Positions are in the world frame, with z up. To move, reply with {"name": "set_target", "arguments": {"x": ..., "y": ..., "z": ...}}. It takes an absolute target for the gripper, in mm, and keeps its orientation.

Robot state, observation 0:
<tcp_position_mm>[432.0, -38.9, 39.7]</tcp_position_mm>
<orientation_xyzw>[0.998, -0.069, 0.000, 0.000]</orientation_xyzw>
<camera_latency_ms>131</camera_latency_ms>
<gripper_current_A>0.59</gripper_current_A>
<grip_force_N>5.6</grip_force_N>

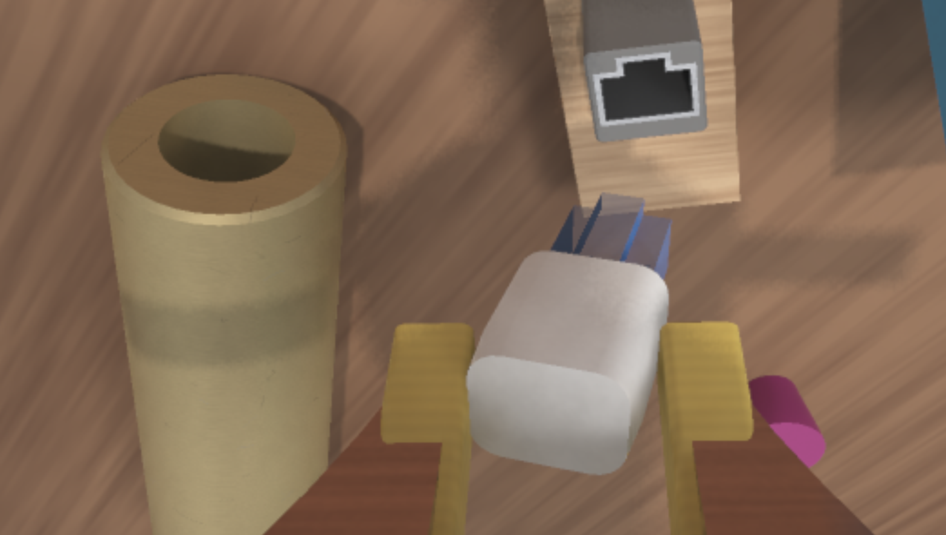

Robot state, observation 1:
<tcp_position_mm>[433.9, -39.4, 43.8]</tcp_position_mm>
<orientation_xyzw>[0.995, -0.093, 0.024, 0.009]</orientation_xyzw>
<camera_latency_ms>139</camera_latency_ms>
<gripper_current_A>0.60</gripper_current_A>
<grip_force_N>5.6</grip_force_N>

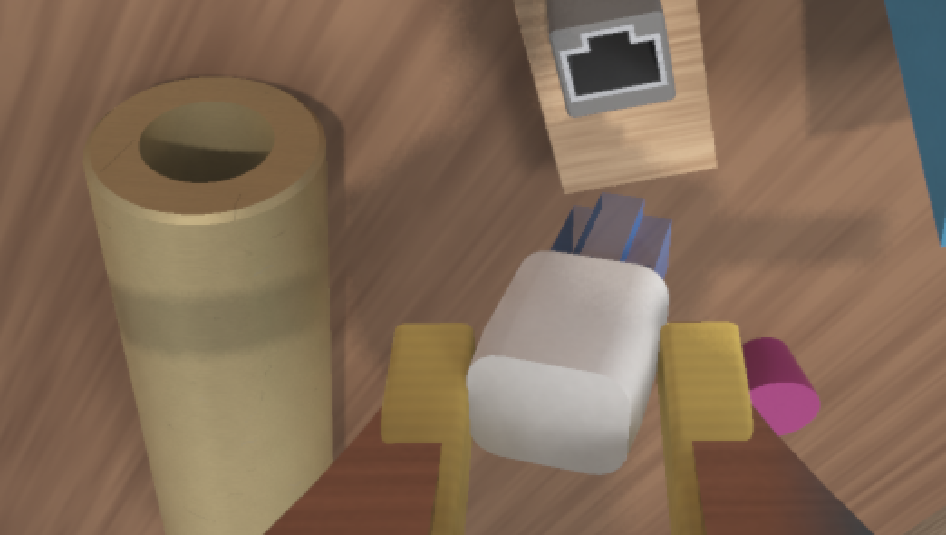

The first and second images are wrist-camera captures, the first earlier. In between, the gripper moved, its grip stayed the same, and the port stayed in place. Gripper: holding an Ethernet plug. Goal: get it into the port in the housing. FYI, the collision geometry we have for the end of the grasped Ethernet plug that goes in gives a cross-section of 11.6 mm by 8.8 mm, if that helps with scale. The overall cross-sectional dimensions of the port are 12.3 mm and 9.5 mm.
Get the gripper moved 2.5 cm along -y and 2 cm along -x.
{"name": "set_target", "arguments": {"x": 413.9, "y": -64.4, "z": 43.8}}
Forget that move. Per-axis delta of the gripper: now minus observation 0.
[1.9, -0.5, 4.1]
